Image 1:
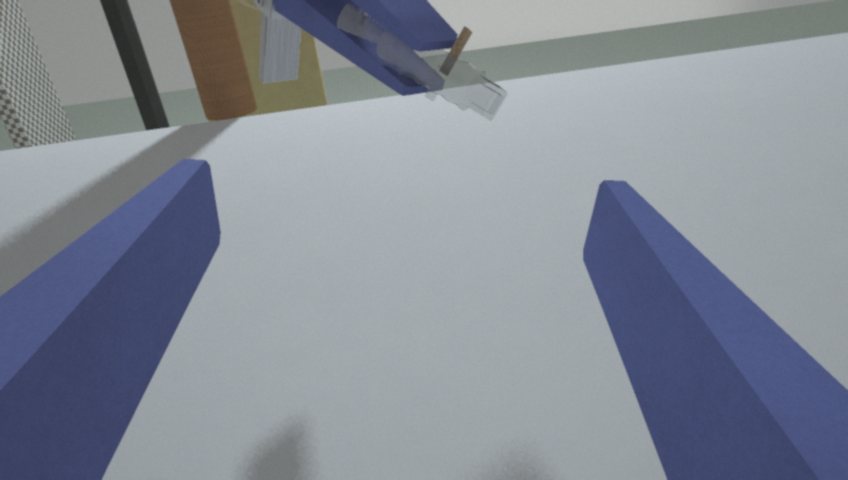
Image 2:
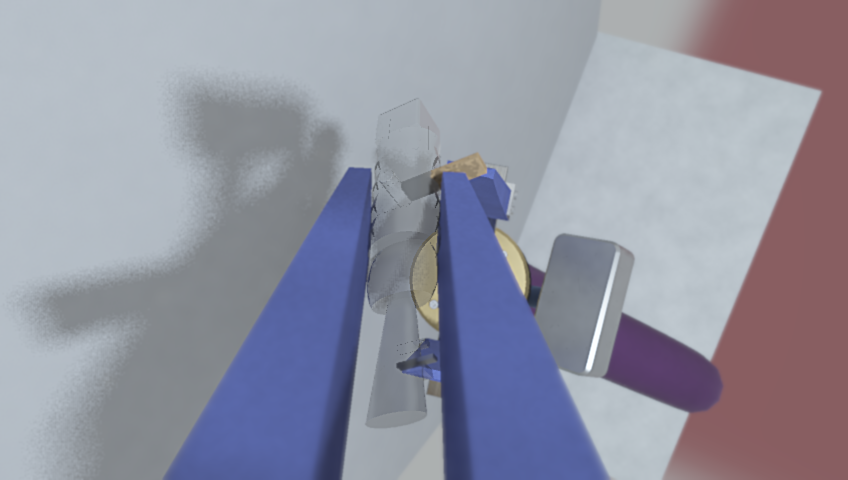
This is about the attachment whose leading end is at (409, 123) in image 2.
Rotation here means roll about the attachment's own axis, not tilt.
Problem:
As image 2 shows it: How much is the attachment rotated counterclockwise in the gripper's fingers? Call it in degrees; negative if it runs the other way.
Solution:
+31.2

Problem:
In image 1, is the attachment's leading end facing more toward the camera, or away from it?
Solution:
Toward
